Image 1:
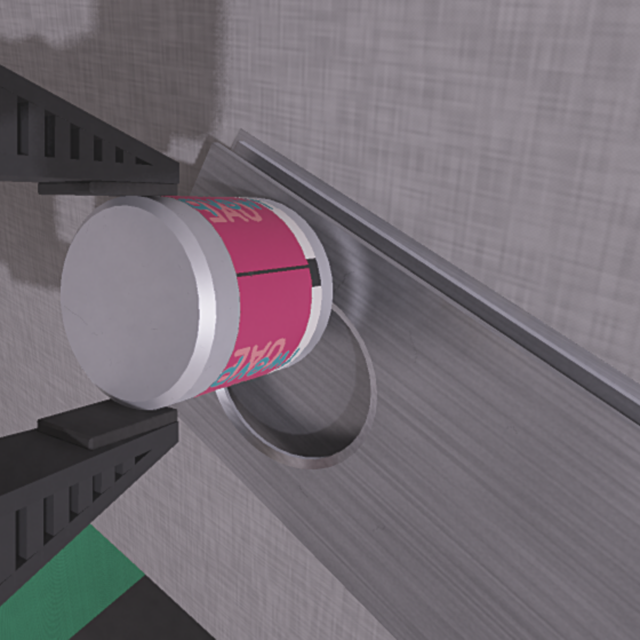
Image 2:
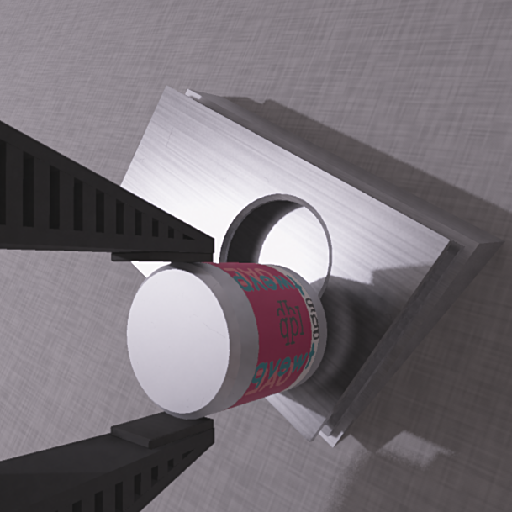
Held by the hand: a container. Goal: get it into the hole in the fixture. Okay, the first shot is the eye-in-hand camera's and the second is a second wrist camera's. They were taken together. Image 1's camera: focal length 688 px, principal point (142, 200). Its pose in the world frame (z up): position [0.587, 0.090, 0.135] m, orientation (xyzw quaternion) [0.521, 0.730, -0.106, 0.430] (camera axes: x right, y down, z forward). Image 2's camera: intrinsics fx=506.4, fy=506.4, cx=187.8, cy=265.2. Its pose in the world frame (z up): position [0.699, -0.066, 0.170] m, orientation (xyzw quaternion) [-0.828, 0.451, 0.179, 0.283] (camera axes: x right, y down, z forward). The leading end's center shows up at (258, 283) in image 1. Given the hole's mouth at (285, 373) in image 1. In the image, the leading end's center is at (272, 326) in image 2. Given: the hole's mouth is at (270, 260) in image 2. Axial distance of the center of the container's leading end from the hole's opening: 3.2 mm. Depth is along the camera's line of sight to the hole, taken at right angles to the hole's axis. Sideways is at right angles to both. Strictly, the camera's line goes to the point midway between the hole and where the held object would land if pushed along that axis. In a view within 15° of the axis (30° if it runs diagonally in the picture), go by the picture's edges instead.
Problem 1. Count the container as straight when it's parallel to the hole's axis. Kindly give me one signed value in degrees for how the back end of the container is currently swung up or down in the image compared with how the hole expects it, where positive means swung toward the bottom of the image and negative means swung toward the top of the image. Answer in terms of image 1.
-5°
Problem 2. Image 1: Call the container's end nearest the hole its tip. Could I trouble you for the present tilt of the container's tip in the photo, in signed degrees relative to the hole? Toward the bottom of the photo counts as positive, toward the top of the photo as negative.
+5°
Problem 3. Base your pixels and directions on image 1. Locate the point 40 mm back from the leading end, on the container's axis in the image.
(149, 298)
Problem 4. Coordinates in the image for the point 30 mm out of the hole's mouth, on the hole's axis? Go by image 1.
(212, 410)
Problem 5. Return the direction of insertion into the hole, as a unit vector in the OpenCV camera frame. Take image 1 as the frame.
[0.68, -0.09, 0.73]
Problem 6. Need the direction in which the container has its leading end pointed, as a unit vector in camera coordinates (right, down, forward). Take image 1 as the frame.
[0.68, 0.01, 0.73]
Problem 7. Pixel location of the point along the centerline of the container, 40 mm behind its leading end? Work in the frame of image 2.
(192, 337)
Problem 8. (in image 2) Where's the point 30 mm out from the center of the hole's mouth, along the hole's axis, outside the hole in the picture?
(215, 249)
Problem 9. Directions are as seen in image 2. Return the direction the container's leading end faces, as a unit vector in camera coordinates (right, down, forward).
[0.68, 0.01, 0.73]
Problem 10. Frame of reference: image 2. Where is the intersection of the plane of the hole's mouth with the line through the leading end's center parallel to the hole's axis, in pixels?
(277, 326)
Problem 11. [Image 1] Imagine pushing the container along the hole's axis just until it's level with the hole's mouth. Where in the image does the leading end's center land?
(265, 281)
